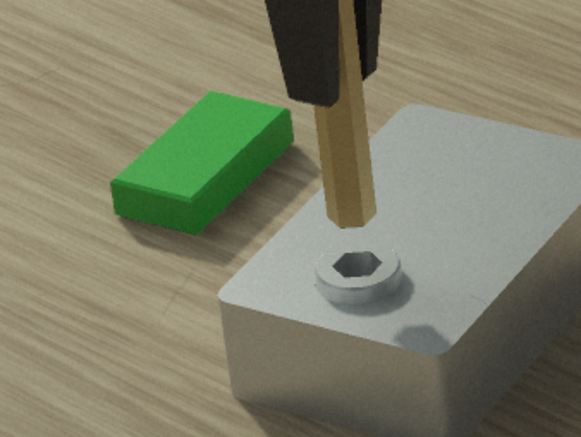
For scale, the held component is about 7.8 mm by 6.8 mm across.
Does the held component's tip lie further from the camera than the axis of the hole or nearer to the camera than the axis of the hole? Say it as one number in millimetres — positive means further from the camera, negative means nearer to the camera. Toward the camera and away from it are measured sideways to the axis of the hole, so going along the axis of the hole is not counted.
0.0
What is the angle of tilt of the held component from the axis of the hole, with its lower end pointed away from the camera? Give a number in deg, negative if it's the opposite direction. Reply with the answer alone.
0
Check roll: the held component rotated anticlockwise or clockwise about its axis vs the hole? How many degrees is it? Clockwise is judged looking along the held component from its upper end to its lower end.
0°
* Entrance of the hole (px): (357, 264)
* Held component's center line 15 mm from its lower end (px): (342, 136)
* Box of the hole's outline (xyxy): [333, 251, 381, 277]
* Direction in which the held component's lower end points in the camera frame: [0.09, 0.80, 0.59]
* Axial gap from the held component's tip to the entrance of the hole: 8.8 mm
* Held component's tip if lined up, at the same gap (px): (352, 217)
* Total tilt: 0°
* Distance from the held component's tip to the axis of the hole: 0.0 mm
